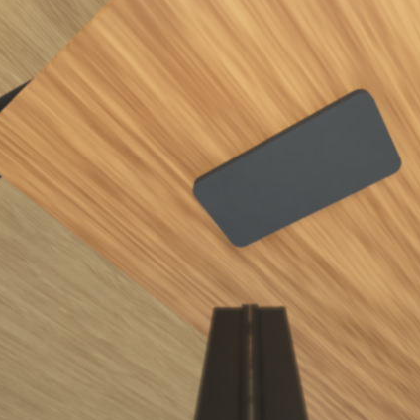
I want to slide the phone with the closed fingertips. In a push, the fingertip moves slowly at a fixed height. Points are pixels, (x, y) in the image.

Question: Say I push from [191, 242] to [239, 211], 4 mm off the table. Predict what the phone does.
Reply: It slides along with almost no turn.

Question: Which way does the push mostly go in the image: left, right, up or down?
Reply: right
